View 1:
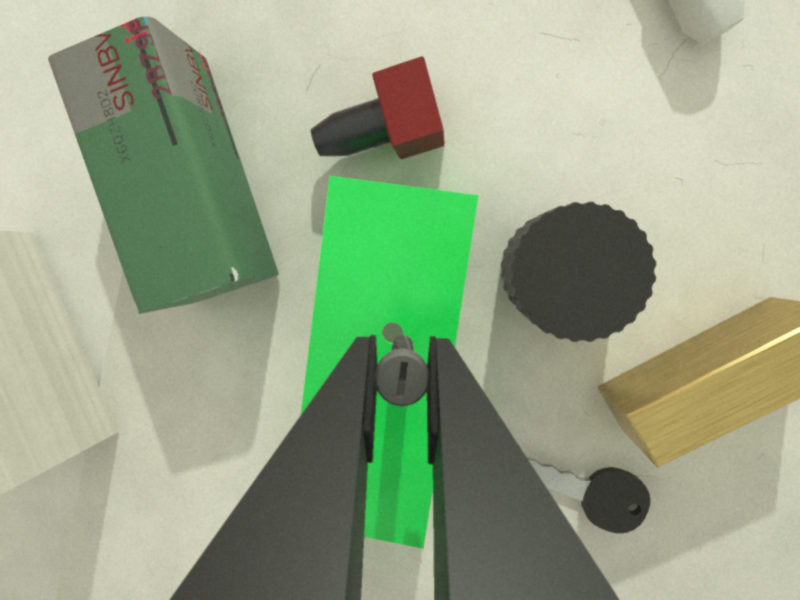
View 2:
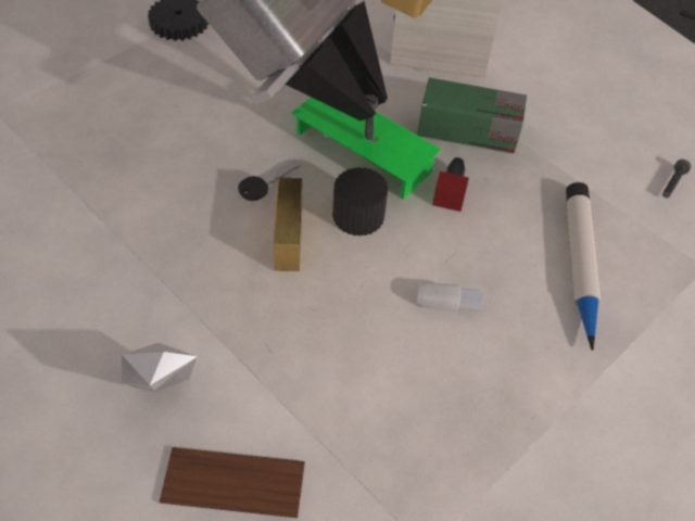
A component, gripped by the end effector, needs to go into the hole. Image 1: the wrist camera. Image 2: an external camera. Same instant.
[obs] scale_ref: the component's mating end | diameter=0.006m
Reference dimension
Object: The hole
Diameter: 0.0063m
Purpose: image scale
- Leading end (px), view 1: (402, 344)
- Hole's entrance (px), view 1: (392, 333)
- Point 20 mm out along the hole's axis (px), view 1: (382, 346)
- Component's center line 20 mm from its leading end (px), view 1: (402, 361)
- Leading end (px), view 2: (369, 136)
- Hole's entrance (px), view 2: (374, 139)
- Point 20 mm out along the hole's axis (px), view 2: (376, 118)
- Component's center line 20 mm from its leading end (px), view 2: (369, 117)
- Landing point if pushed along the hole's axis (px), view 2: (368, 140)
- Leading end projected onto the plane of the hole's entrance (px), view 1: (404, 342)

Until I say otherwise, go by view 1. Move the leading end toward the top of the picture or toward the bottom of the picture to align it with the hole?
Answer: Up

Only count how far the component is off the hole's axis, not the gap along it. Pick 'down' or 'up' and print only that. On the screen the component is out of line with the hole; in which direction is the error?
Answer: down

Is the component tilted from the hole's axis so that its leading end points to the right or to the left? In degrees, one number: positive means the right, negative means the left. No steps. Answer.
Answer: -6

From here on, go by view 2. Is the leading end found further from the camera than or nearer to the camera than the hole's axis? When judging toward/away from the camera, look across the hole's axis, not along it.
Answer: Nearer

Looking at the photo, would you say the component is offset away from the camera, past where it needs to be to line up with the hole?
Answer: No
